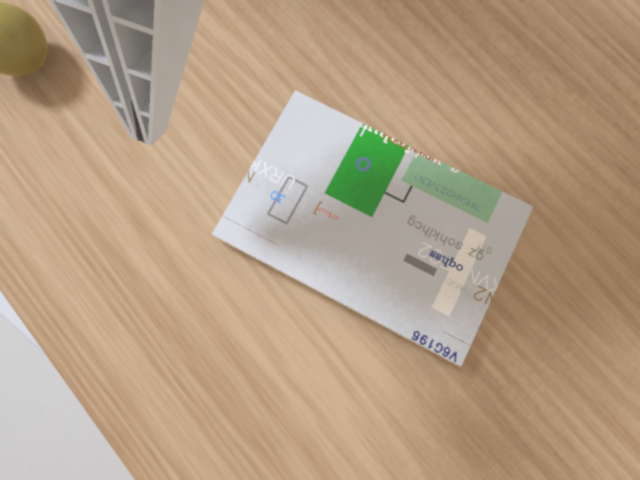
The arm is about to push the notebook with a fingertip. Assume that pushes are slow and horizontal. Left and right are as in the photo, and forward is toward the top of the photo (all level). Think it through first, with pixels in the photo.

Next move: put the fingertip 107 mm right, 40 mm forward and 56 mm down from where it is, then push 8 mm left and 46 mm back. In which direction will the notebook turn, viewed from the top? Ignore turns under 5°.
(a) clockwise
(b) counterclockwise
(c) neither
Center of mass: (372, 222)
Path: (391, 109) to (379, 190)
Looking along the push, its line passes 1 mm left of the center of mass.
That leaves almost no lever to turn it.
Answer: c
